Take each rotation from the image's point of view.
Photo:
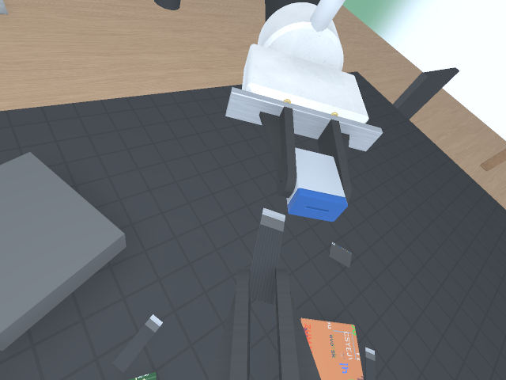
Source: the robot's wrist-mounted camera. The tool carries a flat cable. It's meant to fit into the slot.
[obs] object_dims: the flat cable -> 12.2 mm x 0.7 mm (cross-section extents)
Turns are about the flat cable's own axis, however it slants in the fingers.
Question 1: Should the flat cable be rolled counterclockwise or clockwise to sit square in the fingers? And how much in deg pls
counterclockwise, 19°
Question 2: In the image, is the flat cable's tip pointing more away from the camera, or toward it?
away
